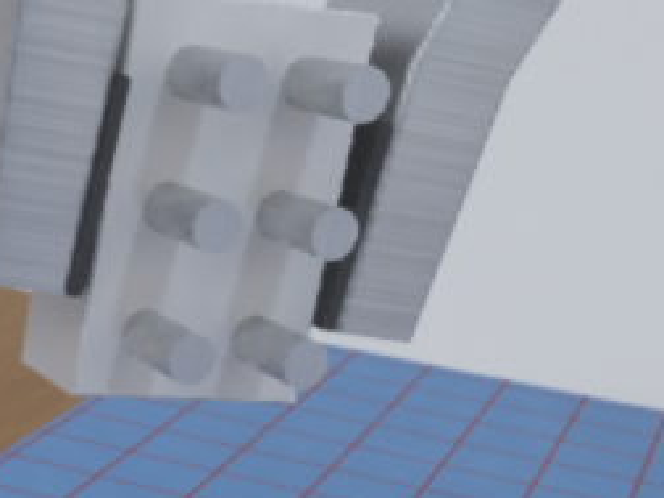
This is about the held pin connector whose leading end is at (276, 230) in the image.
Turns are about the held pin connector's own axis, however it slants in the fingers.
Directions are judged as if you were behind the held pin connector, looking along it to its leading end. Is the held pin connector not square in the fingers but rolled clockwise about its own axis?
yes
